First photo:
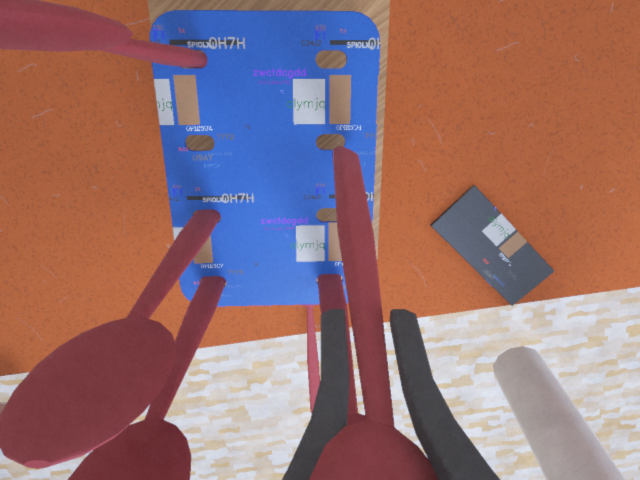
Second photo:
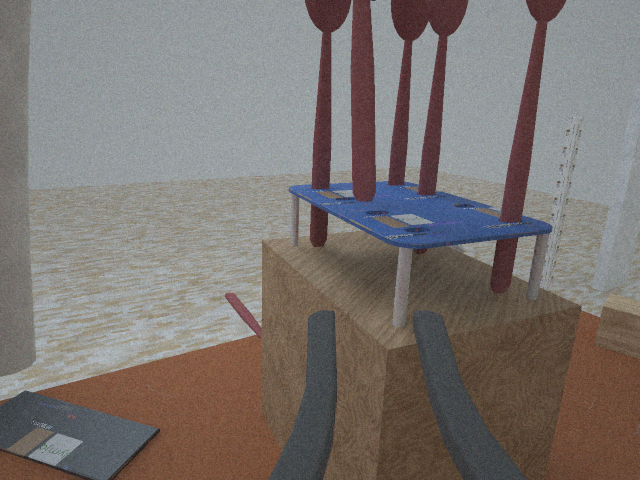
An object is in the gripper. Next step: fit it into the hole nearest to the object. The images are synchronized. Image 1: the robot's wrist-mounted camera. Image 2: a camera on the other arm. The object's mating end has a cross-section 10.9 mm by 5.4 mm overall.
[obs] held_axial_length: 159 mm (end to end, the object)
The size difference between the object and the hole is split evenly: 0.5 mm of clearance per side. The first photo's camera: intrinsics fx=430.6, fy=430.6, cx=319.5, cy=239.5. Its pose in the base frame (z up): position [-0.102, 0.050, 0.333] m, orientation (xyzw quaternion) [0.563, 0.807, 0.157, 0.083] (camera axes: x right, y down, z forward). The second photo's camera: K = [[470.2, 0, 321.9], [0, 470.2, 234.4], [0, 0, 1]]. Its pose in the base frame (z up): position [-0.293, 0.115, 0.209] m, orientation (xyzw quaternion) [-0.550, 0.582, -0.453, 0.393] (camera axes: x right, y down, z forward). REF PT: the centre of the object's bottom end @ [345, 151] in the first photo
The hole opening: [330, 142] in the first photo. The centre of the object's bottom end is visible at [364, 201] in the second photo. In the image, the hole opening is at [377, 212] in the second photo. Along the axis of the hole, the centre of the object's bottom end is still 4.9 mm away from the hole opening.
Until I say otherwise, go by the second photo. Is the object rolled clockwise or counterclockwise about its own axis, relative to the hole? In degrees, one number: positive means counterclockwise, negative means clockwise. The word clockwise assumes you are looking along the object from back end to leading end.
-26
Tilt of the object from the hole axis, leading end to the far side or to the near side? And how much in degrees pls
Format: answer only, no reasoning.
Near side, 12 degrees
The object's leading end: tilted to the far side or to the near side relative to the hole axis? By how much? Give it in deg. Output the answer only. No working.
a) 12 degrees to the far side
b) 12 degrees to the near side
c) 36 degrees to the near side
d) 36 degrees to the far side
b
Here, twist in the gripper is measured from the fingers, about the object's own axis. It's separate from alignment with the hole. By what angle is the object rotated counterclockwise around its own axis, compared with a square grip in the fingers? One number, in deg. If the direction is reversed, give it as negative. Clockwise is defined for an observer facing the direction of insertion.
-26
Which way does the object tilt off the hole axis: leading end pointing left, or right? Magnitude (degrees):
Right, 5 degrees
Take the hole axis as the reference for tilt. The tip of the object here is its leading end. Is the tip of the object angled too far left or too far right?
Too far right
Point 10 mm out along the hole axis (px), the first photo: [332, 145]
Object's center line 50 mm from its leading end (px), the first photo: [353, 216]
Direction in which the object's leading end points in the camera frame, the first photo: [0.00, -0.55, 0.83]
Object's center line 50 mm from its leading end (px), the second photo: [362, 90]
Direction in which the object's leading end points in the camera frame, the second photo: [0.02, 1.00, 0.06]
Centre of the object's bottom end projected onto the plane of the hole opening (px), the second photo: [363, 211]
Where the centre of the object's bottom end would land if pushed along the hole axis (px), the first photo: [344, 149]
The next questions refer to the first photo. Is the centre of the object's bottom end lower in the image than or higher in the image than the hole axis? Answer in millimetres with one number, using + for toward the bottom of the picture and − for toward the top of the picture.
3.1
